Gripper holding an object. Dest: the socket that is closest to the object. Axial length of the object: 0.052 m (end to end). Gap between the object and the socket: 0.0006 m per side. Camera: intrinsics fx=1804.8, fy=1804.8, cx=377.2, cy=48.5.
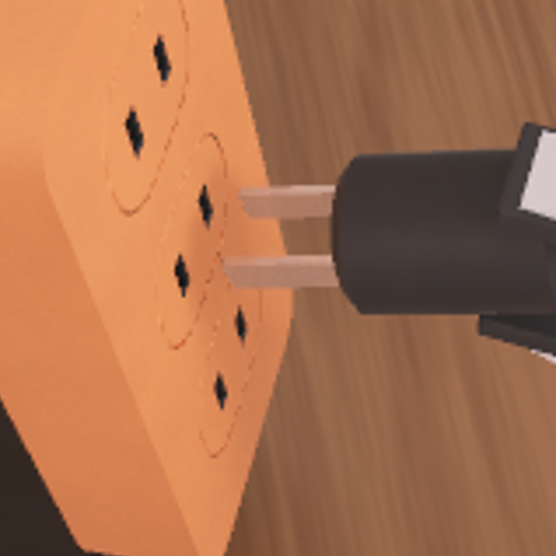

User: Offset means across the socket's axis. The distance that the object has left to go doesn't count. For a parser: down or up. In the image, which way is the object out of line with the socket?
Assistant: up
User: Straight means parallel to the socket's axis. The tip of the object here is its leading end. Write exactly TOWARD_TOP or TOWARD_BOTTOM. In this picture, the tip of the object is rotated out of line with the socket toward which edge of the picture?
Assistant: TOWARD_BOTTOM
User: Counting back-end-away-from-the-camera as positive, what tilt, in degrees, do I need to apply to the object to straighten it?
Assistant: 6 degrees
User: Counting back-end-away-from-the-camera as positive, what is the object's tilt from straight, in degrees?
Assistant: -6 degrees
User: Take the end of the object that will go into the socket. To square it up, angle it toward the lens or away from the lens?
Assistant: Toward the lens
